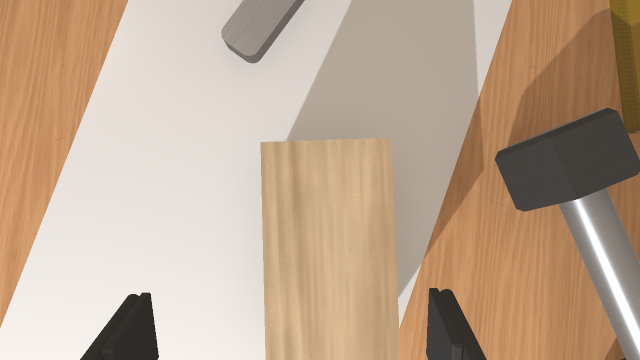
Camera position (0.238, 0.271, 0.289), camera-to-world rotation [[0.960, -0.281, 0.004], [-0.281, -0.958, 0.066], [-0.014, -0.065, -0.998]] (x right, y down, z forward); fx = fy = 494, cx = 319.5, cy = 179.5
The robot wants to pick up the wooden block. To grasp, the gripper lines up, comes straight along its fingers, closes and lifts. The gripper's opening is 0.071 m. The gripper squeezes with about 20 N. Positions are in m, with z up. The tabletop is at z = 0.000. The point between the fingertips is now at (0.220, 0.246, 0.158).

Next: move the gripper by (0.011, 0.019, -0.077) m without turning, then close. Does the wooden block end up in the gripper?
No.
